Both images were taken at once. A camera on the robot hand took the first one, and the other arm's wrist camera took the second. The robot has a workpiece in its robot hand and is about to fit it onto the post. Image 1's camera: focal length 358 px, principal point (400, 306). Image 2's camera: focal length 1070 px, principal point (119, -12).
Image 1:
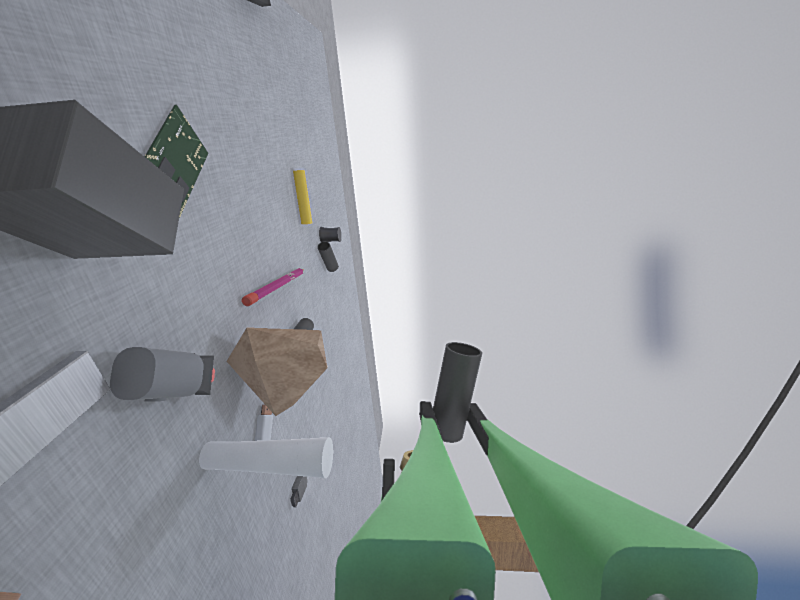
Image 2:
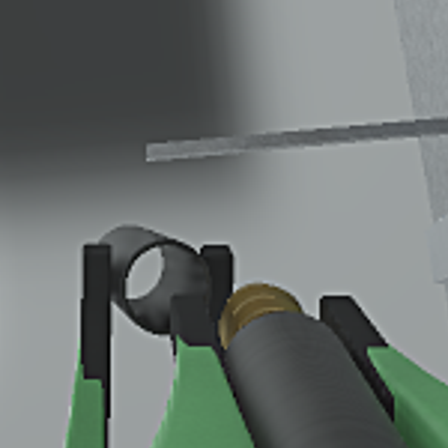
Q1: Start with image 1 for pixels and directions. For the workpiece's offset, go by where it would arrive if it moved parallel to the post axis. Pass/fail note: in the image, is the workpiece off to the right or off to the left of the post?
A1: Off to the right
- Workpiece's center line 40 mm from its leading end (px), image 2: (133, 267)
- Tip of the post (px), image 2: (257, 315)
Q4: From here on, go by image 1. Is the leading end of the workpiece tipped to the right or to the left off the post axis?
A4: Left
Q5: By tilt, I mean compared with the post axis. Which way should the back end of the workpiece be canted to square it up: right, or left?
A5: It should be canted left.
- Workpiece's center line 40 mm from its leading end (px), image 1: (461, 361)
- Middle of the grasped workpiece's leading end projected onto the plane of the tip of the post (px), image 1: (444, 455)
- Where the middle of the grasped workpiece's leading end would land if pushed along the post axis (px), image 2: (171, 309)
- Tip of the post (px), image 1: (414, 455)
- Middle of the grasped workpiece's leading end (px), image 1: (445, 432)
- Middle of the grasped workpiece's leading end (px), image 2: (167, 287)
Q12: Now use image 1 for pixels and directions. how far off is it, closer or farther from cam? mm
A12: farther, 2.9 mm
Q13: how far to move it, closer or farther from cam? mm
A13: closer, 2.9 mm
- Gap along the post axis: 1.23 cm
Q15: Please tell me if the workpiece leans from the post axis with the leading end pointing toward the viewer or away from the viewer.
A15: Away
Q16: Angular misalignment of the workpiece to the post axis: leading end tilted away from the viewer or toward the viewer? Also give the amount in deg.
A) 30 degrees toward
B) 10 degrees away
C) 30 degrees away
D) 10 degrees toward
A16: B
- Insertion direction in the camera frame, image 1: [-0.04, 1.00, 0.05]
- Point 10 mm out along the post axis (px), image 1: (415, 436)
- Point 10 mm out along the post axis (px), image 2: (249, 297)
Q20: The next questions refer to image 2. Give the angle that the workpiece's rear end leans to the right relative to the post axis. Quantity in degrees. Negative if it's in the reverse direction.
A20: -10
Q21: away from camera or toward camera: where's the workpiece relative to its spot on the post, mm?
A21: toward camera, 6.2 mm
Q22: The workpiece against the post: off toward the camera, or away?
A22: toward the camera
